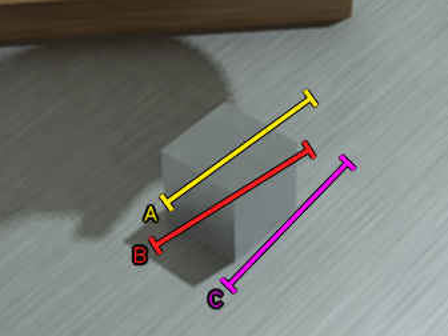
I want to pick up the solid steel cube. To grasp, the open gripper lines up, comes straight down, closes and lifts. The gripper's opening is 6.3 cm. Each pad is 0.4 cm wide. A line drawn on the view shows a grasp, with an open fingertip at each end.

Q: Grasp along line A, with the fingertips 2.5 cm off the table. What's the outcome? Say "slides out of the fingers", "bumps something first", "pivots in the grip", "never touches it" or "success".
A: success
